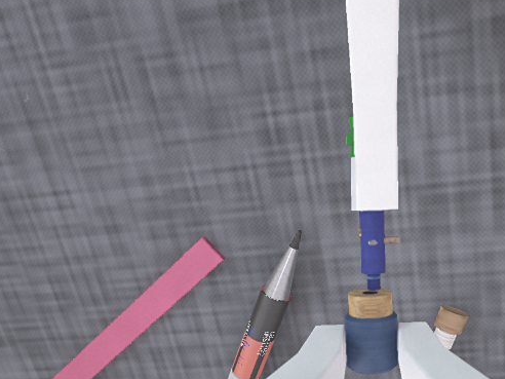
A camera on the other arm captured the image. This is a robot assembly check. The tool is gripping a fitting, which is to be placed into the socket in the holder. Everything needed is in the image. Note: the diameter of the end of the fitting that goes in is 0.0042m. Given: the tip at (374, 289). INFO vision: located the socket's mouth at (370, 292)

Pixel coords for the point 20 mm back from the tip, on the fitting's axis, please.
(372, 226)
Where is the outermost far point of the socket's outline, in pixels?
(370, 291)
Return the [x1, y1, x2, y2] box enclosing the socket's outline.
[362, 291, 377, 294]
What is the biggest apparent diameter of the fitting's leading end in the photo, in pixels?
13 px
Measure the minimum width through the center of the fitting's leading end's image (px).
3 px
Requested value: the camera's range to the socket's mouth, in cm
15.4 cm
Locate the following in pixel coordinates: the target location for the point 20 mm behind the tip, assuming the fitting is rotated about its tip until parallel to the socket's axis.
(372, 226)
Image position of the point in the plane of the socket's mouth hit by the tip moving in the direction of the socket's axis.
(374, 289)
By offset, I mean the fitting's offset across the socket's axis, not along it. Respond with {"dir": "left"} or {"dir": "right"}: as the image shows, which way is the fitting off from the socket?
{"dir": "right"}
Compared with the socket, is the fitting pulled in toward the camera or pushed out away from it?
Pushed out
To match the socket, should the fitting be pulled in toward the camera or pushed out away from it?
Pulled in
